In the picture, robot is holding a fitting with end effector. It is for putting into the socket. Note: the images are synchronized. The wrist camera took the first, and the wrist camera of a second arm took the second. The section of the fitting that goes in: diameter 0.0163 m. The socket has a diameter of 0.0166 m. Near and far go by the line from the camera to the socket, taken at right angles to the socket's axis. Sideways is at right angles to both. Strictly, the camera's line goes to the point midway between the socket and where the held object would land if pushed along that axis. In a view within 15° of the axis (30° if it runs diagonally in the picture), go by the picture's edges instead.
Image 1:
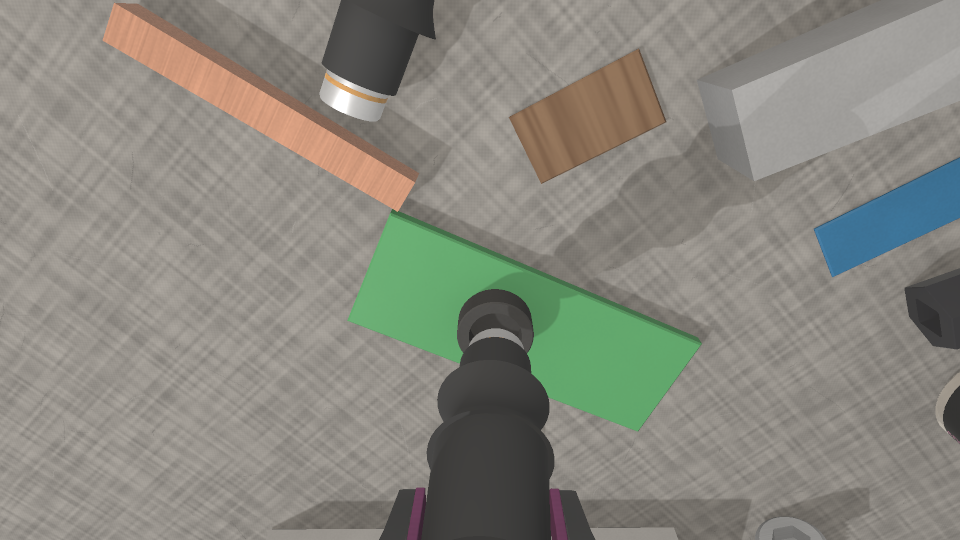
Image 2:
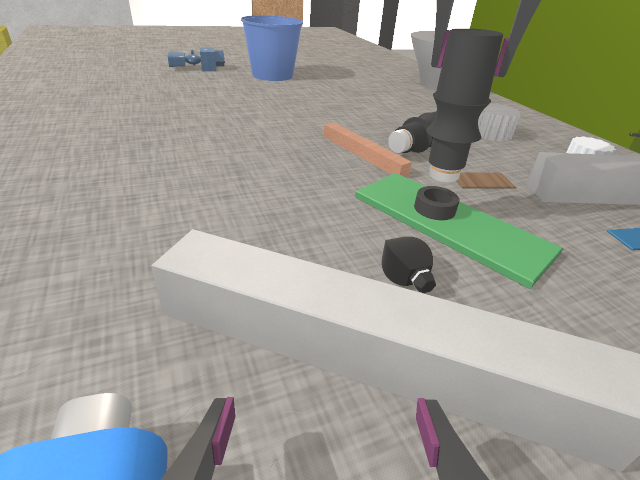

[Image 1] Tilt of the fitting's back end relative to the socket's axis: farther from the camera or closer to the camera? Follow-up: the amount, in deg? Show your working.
Leading end at (496, 351)
50 mm back along its center line: (489, 484)
If it were straight, that would be at (499, 484)
The difference has a component of 0.3 px farther from the camera
At about 3.61 px/mm, that's 0.3 / 3.61 = 0.1 mm
Its back end leans asin(0.1 / 50) = 0° that way
Answer: 0 degrees
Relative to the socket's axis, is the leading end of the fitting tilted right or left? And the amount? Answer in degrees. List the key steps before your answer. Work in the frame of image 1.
Leading end at (496, 351)
50 mm back along its center line: (489, 484)
If it were straight, that would be at (499, 484)
The difference has a component of 10.3 px left
At about 4.83 px/mm, that's 10.3 / 4.83 = 2.1 mm
Its back end leans asin(2.1 / 50) = 2° that way, so its leading end points right
Answer: 2 degrees right
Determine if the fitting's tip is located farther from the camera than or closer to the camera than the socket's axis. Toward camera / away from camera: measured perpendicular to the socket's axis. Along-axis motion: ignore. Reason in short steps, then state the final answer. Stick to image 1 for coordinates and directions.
Image 1: leading end at (496, 351), socket at (495, 336)
Image 2: leading end at (443, 175), socket at (438, 195)
Let g be the gap along the axis, d the offset away from image 1's camera, and s the offset to the right in image 1
s ≈ 0.1 mm
In image 1 it looks 4.3 mm out along the axis: 0.52 g + 0.85 d = 4.3
In image 2 it looks 11.3 mm out along the axis: 0.89 g - 0.46 d + 0.01 s = 11.3
Solving: g = 11.6 mm, d = -2.1 mm
Answer: closer
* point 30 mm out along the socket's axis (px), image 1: (496, 397)
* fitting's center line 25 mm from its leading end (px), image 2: (453, 132)
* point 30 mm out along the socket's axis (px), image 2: (451, 146)
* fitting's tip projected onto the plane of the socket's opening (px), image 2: (438, 194)
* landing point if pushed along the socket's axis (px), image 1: (495, 330)
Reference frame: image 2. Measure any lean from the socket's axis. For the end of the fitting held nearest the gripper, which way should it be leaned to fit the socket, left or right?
right
